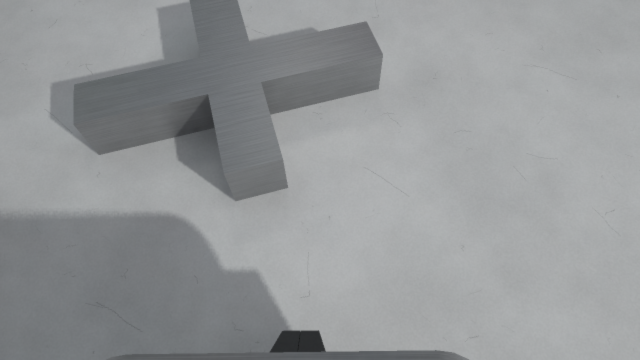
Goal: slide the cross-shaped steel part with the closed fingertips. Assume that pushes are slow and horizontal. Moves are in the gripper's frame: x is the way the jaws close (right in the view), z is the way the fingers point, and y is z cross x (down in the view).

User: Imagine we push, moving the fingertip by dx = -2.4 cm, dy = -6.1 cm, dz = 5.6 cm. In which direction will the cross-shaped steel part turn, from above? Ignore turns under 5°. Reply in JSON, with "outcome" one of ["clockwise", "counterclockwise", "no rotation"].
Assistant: {"outcome": "no rotation"}

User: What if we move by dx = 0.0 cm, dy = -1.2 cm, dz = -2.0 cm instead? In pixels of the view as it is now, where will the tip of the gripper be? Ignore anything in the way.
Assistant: (295, 338)

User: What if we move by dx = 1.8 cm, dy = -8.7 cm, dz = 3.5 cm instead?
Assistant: (347, 63)
